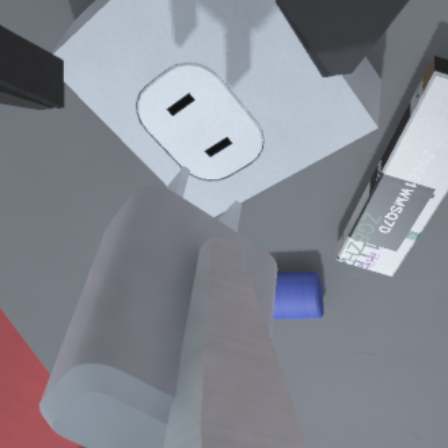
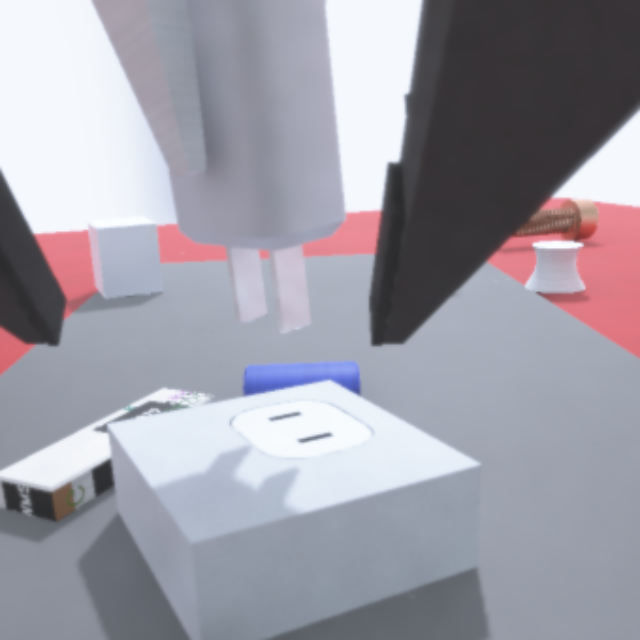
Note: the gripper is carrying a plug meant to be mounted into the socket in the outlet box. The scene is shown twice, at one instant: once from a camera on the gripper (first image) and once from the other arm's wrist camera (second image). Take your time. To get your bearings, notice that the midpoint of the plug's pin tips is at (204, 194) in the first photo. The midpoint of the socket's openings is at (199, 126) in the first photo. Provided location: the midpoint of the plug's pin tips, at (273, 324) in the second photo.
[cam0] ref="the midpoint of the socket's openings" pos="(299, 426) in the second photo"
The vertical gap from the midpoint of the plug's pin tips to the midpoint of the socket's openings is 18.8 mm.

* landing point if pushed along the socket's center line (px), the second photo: (278, 419)
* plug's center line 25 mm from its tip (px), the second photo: (254, 185)
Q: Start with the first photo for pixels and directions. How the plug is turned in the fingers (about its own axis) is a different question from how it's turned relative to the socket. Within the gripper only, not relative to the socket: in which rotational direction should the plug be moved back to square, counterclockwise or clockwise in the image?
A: Counterclockwise
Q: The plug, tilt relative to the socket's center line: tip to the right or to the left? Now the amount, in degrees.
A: left, 3°
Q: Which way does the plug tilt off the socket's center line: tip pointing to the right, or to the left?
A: left
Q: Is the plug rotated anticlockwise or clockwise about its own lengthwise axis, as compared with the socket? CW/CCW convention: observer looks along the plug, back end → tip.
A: anticlockwise
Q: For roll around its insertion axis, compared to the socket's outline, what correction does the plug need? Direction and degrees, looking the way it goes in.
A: Clockwise 15°
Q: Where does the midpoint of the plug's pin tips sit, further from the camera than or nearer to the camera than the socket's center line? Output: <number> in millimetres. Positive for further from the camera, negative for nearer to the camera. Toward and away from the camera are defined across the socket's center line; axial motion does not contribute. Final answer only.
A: 1.4
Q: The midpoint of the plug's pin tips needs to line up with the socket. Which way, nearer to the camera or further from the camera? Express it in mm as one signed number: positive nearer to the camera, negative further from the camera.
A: 1.4
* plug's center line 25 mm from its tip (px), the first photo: (185, 278)
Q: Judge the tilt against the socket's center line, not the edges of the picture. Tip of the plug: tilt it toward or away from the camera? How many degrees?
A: Toward, 4°
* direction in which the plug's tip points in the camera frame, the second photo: [0.12, 0.93, 0.34]
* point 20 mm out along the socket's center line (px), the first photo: (179, 183)
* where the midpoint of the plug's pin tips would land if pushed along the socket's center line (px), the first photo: (222, 140)
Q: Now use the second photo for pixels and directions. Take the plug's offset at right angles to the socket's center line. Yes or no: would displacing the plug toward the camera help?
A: Yes
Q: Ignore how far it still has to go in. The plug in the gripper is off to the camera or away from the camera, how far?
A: Away from the camera, 4.2 mm.
